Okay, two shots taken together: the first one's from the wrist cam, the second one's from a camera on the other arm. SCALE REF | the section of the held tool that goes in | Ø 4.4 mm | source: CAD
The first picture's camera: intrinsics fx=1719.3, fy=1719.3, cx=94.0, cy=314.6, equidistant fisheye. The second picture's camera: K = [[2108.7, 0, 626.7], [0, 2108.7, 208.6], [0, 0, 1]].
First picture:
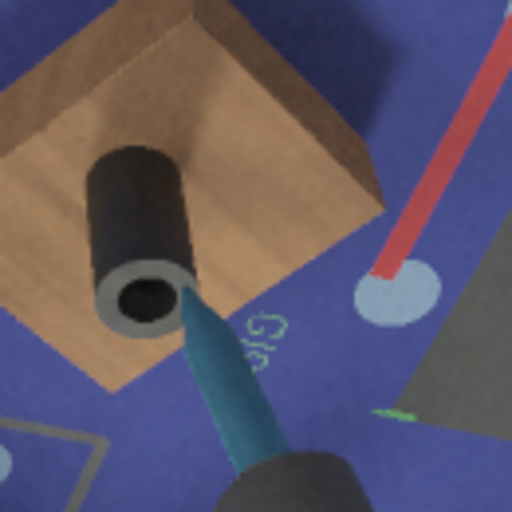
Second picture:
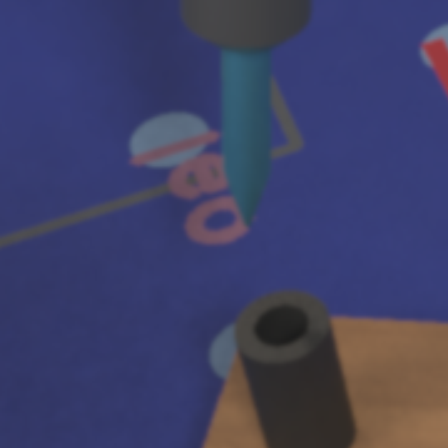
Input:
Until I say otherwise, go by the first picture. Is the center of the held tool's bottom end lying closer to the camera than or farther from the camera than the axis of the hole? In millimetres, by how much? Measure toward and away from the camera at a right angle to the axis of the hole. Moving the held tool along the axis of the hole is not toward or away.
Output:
6.8 mm closer

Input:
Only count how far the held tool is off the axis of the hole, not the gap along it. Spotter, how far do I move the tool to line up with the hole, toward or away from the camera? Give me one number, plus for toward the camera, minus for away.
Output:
-6.8 mm

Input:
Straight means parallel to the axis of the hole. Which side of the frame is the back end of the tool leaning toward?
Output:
Right

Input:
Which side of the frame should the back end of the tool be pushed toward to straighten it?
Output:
Left

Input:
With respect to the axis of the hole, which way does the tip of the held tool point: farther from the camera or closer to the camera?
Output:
closer
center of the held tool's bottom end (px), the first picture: (184,288)
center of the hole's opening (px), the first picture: (147,300)
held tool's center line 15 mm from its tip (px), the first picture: (242,415)
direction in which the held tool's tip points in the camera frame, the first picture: [-0.26, -0.65, 0.71]
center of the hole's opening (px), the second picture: (281,325)
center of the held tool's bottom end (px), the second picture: (247,225)
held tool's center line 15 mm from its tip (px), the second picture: (246,98)
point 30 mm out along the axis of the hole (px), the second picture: (219,94)
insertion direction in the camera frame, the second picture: [0.06, 0.70, 0.71]
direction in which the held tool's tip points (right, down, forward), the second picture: [-0.11, 0.78, 0.62]
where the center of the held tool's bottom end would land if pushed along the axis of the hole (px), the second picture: (260,274)
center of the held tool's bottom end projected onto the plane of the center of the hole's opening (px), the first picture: (176,236)

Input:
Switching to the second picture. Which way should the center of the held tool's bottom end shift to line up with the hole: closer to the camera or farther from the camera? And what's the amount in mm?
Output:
7.5 mm closer

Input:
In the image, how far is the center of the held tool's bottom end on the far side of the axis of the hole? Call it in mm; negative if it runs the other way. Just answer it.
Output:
+7.5
